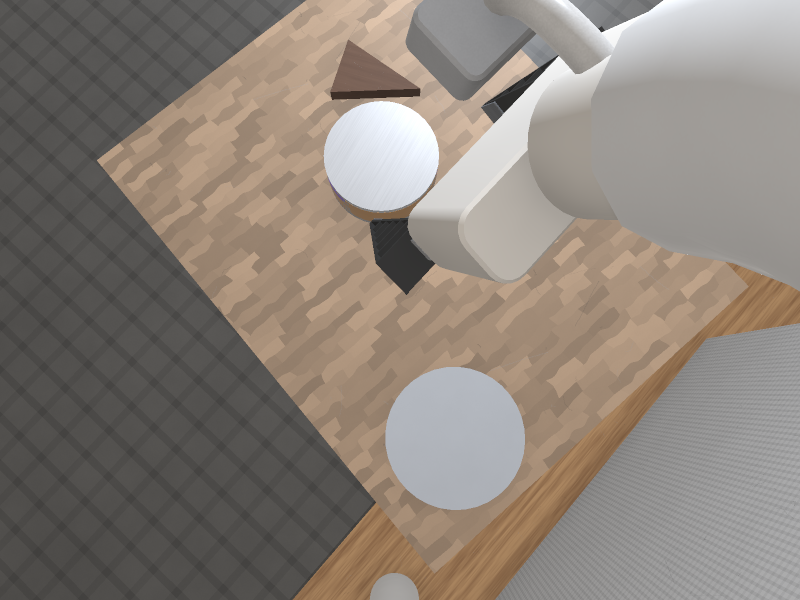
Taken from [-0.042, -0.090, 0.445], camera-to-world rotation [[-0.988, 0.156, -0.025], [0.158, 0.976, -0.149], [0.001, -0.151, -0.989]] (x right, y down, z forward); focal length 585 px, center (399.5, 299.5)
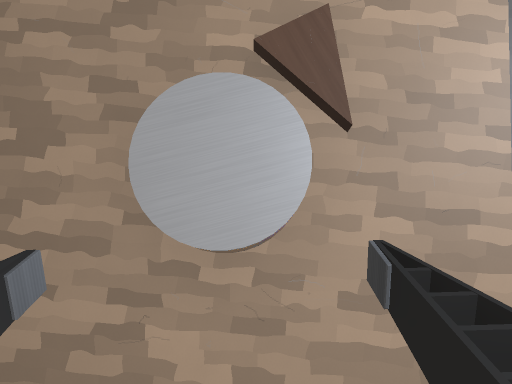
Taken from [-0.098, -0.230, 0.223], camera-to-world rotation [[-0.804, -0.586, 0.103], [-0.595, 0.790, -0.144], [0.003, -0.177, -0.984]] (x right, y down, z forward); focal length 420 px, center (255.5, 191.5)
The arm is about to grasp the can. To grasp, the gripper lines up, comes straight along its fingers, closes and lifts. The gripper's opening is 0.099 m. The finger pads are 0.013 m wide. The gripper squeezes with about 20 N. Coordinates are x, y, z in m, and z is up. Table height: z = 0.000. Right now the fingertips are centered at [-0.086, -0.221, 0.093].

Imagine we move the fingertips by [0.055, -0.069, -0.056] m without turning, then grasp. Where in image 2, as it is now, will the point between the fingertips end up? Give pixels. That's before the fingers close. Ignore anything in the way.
[217, 77]

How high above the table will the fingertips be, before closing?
0.036 m

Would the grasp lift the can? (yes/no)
no

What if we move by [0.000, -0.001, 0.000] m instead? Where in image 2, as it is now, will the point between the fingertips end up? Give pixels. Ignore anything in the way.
[208, 262]

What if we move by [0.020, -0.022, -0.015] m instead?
[204, 179]

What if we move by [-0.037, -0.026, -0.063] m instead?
[322, 267]

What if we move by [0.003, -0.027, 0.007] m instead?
[252, 186]
